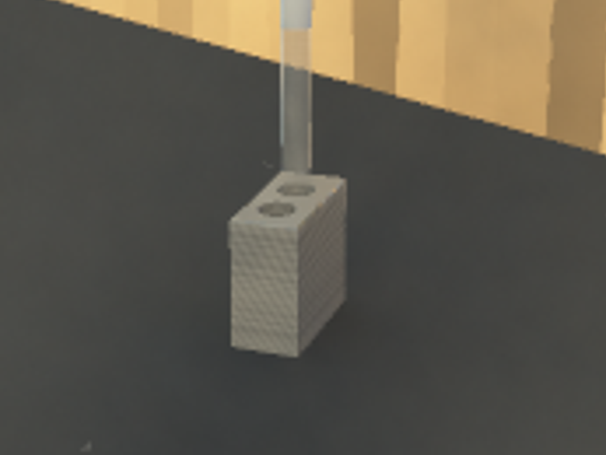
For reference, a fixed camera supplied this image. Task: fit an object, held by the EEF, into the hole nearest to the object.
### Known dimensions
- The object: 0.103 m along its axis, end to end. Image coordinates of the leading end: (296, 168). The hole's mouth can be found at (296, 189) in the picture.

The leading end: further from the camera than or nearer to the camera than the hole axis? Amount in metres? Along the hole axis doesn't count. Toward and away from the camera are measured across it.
Unclear from this view: somewhere between 0.0050 m nearer and 0.0100 m further. I'd look again from closer, or from another side.
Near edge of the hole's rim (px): (296, 196)
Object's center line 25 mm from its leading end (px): (296, 100)
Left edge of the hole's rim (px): (277, 189)
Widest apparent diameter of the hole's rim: 38 px
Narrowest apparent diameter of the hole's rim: 14 px
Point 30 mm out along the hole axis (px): (296, 108)
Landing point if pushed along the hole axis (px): (296, 189)
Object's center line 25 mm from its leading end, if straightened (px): (296, 100)
